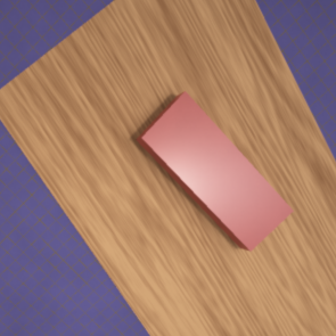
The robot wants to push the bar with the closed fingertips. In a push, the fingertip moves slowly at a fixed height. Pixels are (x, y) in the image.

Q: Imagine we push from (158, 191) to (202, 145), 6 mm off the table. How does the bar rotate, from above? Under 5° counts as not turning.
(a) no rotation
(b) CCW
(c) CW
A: c
